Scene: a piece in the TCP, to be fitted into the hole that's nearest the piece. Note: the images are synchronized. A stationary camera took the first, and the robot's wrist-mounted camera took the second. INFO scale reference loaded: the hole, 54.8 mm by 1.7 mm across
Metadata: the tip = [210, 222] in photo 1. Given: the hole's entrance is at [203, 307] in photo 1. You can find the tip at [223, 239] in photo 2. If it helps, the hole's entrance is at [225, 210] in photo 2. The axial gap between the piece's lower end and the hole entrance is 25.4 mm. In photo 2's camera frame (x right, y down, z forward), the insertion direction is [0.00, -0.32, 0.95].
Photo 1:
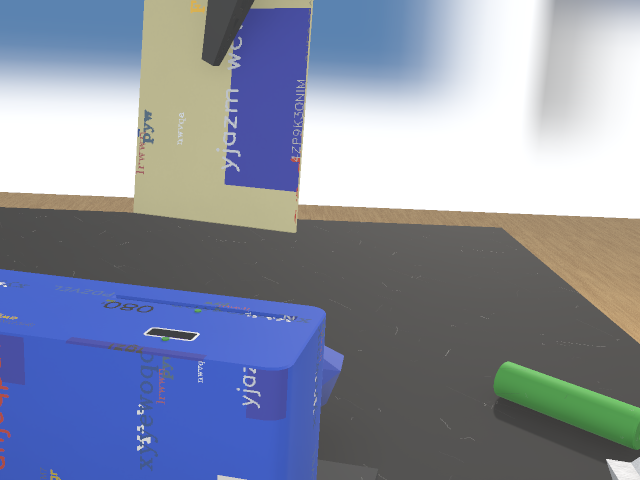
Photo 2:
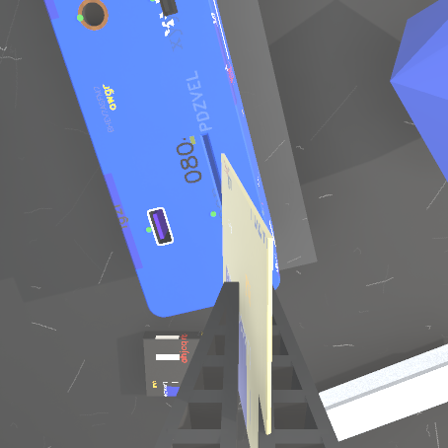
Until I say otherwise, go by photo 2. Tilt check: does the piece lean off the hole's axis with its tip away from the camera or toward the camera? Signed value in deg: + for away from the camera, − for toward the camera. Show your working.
If it were straight, the piece would be seen about 20° from end-on
It's seen about 18° from end-on
Its rear end leans 20 - 18 = 2° toward the camera, so its tip points away from the camera
Final answer: 2
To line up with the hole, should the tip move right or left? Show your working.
Tip at [223, 239], hole at [225, 210]
Gap along the axis ≈ 25.4 mm
Pushed straight in, it lands at [226, 215]
Its miss has a component of 1.9 px right
Scale that way ≈ 2.84 px/mm
Offset = 1.9 / 2.84 = 0.7 mm
Final answer: Left
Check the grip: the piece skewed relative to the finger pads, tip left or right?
Left
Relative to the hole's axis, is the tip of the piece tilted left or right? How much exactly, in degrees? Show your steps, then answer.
Tip at [223, 239]
50 mm back along its center line: [243, 304]
If it were straight, that would be at [215, 312]
The difference has a component of 26.4 px right
At about 4.37 px/mm, that's 26.4 / 4.37 = 6.0 mm
Its rear end leans asin(6.0 / 50) = 7° that way, so its tip points left
Final answer: 7° left
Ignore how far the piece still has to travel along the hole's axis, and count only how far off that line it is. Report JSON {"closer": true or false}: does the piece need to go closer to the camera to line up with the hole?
{"closer": true}
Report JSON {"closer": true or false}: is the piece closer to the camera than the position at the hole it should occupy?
{"closer": false}
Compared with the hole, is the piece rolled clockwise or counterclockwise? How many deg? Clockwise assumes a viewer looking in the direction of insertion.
14° clockwise
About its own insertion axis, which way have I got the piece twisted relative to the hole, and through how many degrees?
Clockwise, through 14 degrees.
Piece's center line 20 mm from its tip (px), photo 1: [215, 151]
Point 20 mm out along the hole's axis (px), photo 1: [204, 240]
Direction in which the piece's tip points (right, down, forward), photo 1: [-0.08, 0.99, 0.11]
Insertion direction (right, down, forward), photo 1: [-0.05, 0.97, 0.24]
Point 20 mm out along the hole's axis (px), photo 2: [223, 228]
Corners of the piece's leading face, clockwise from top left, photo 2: [221, 157], [224, 157], [226, 314], [223, 315]
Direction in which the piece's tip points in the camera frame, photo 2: [-0.13, -0.29, 0.95]
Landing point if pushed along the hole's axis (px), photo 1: [208, 307]
